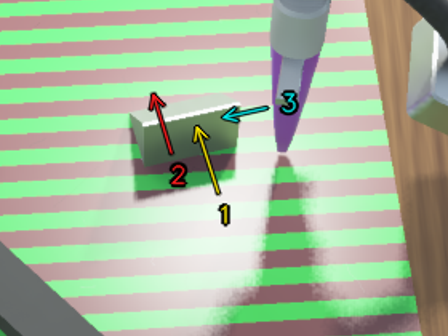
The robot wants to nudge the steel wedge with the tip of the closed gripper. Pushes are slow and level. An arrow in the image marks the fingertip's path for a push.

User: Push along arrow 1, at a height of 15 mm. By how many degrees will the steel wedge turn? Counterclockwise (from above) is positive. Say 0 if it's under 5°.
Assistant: 28
